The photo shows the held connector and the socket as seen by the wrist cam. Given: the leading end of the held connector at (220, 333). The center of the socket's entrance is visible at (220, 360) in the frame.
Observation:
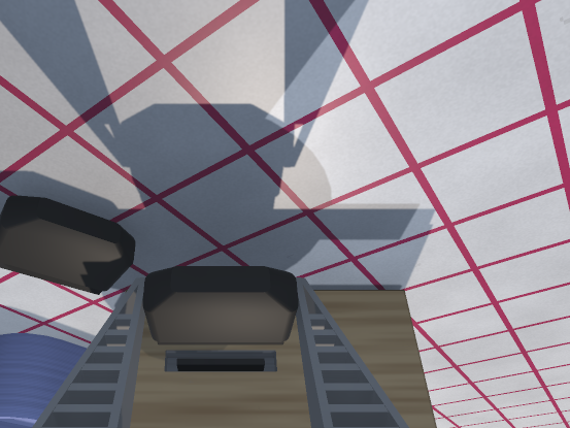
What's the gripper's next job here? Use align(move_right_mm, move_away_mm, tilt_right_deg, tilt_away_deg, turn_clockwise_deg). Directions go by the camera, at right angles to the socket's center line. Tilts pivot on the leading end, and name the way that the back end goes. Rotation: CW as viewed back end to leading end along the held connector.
align(0.1, 0.0, 0, 0, 0)
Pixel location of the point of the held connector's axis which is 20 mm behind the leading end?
(220, 300)
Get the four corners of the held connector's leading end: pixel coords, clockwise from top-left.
(159, 322), (281, 322), (283, 345), (157, 345)
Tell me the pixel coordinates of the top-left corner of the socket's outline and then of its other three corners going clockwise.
(165, 349), (275, 349), (277, 371), (164, 371)
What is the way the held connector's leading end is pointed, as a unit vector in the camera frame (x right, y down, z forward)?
[0.00, 0.54, 0.84]
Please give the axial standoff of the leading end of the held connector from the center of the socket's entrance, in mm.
20.3
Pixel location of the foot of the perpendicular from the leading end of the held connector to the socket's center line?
(220, 333)
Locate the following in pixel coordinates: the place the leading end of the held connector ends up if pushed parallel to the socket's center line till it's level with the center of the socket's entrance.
(220, 360)
